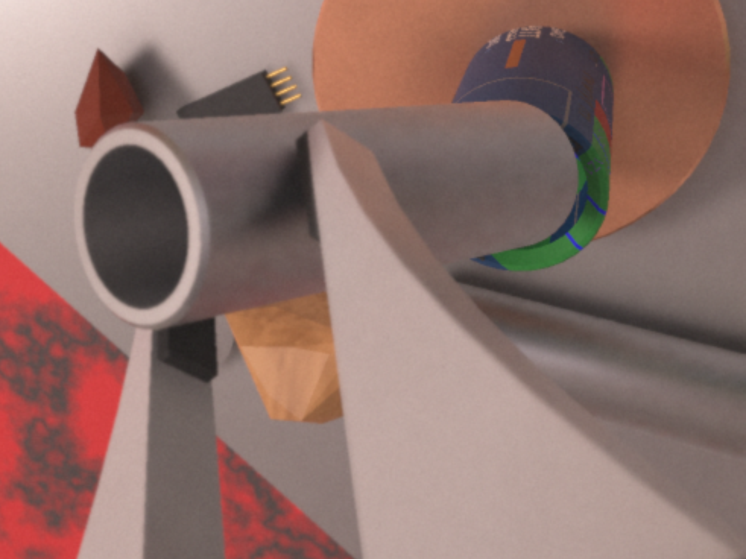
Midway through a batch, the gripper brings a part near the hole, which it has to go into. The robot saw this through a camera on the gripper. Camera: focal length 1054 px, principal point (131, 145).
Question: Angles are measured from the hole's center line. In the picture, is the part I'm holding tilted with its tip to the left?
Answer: No
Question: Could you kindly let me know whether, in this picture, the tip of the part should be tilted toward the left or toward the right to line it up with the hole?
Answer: The tip should be tilted toward the left.
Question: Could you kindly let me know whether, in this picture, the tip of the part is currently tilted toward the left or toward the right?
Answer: The tip is tilted toward the right.
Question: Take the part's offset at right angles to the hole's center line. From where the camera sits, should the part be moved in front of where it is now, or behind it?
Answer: behind
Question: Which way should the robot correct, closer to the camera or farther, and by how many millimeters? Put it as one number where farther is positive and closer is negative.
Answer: +8 mm
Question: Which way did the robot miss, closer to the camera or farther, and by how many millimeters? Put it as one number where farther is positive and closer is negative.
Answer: -8 mm
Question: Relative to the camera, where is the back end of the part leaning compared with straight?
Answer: Toward the camera
